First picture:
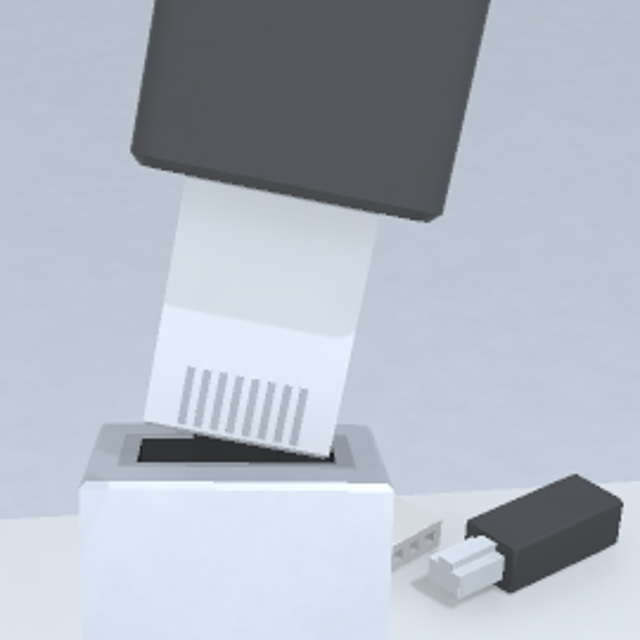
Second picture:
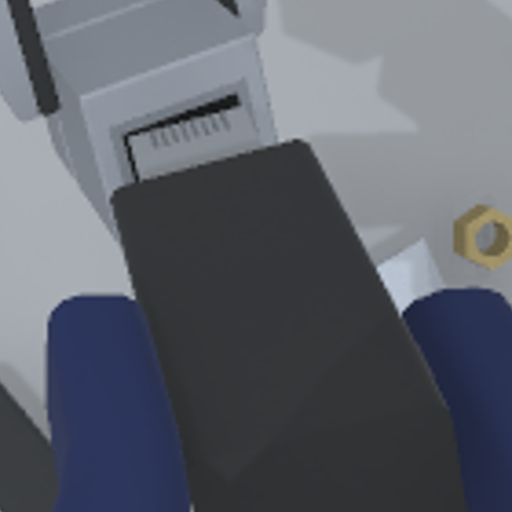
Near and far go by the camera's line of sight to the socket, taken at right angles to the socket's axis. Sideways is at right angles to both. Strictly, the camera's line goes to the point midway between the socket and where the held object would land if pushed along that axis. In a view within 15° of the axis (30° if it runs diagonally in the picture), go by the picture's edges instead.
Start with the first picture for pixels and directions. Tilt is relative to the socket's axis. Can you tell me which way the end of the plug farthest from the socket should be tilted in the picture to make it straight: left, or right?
Left
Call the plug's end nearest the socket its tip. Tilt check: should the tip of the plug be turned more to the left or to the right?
right
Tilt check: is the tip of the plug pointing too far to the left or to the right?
left
